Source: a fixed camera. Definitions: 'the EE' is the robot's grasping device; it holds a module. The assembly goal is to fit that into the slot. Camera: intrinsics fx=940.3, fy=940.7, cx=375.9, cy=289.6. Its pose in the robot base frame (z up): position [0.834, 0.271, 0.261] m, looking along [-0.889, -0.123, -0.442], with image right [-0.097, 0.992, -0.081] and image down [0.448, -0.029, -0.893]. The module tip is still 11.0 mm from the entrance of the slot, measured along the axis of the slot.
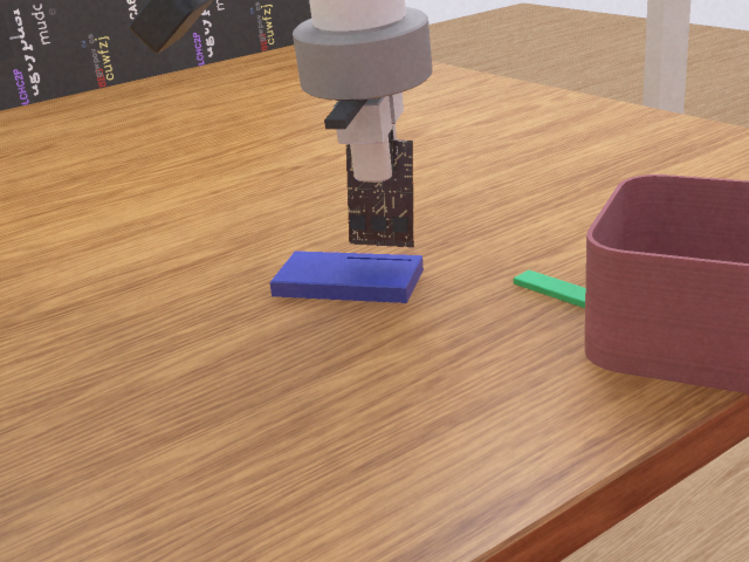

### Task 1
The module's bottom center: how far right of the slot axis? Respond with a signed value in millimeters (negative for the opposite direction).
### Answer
2.2
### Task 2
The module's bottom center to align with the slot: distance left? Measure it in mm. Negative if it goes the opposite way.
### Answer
2.2
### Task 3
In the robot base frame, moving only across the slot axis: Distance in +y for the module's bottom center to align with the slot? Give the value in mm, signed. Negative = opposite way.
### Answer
-2.7
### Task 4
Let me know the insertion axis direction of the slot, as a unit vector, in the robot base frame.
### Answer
[0.00, 0.00, -1.00]
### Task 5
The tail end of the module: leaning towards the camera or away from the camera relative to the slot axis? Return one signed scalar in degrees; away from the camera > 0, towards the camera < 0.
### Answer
7
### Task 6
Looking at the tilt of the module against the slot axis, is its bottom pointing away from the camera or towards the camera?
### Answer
Towards
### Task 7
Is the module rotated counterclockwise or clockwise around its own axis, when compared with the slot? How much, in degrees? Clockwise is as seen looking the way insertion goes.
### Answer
0°
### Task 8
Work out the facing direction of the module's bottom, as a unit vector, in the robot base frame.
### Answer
[0.13, -0.04, -0.99]
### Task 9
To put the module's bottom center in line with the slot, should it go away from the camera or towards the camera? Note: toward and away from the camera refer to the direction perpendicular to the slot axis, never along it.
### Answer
Away
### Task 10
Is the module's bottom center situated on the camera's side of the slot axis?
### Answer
Yes
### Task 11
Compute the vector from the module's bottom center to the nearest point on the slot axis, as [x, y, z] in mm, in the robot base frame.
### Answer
[-3.8, -2.7, 0.0]
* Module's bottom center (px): [381, 245]
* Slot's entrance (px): [379, 258]
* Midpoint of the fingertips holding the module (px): [377, 171]
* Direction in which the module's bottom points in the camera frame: [0.02, 0.95, 0.33]
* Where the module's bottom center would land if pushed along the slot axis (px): [382, 261]
